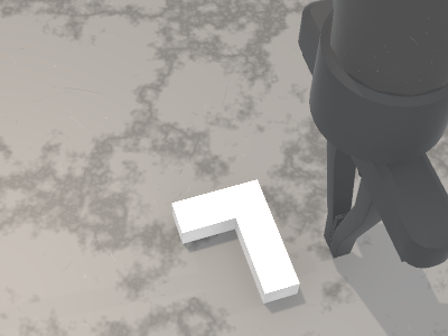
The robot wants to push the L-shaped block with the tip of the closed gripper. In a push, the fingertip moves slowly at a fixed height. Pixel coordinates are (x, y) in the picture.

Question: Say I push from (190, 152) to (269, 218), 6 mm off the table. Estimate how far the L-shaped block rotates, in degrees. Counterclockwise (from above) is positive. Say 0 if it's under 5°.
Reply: -25
